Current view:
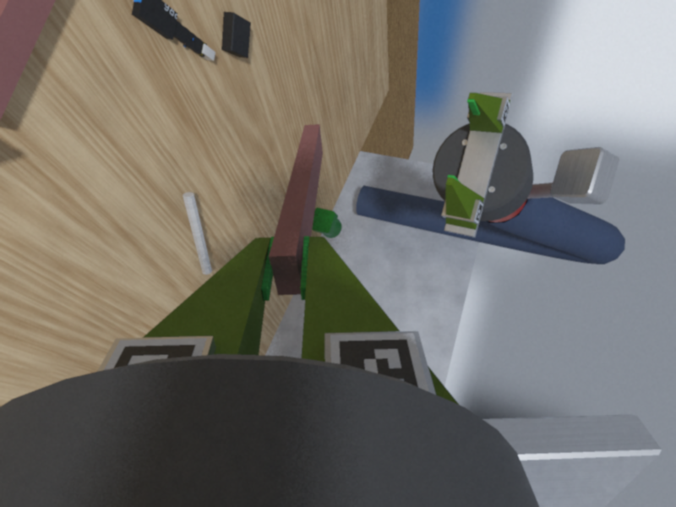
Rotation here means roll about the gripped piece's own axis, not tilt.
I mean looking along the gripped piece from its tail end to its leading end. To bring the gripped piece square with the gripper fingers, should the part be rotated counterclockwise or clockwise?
clockwise
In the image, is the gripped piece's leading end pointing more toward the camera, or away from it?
away
